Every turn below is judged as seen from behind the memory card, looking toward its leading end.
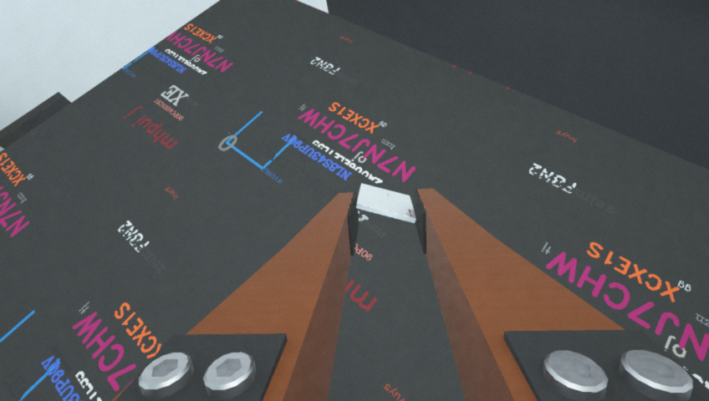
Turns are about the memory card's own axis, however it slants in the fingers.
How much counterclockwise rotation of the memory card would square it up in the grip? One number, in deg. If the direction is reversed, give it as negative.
+18.0
